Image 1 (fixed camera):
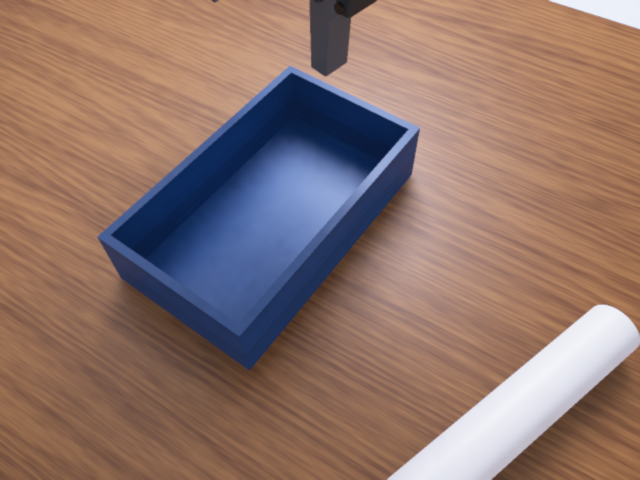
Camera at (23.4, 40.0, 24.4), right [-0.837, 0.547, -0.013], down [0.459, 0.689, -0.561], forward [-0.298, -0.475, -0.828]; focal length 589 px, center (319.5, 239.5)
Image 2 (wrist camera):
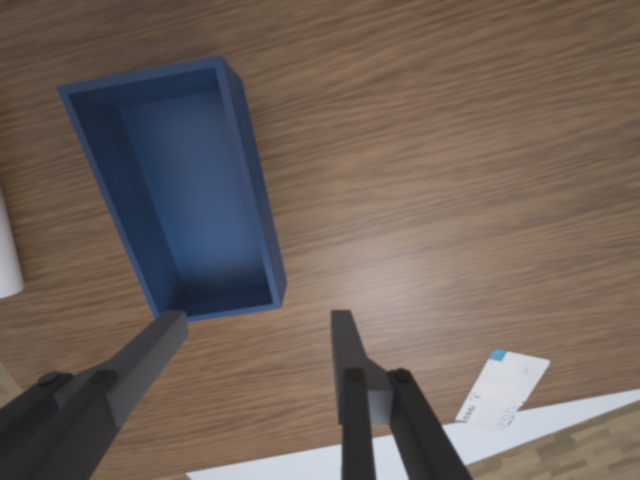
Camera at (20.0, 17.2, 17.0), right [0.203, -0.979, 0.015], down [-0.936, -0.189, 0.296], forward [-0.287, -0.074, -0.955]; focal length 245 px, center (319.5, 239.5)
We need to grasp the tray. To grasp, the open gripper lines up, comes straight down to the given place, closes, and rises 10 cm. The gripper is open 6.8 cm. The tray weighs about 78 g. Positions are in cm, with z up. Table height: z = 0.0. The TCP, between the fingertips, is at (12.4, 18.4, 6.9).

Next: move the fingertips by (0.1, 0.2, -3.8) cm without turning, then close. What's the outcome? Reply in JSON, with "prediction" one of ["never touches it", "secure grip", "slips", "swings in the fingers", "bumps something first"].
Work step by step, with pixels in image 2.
Open fingertips: (215, 283) and (324, 283)
Their height above the table: 3.1 cm
Way in: clear.
The fingers overlap it by 0.4 cm from their tips.
Width at the pads: 0.5 cm
Once gripped, the pads press on it head-on.
Weight: about 78 g
Center of mass: (202, 206), 6.5 cm horizontally from the middle of where it's gripped
The pads can hold that.
Answer: {"prediction": "secure grip"}

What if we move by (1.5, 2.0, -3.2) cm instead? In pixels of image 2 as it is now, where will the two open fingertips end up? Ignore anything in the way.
(180, 260) and (298, 260)

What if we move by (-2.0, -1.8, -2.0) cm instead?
(233, 335) and (350, 335)

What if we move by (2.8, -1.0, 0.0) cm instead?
(212, 274) and (364, 274)

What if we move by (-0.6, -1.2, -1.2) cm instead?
(221, 321) and (349, 321)

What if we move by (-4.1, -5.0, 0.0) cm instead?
(278, 402) and (404, 400)

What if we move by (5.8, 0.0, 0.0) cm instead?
(194, 203) and (360, 203)

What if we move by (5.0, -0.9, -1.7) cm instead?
(229, 218) and (368, 218)
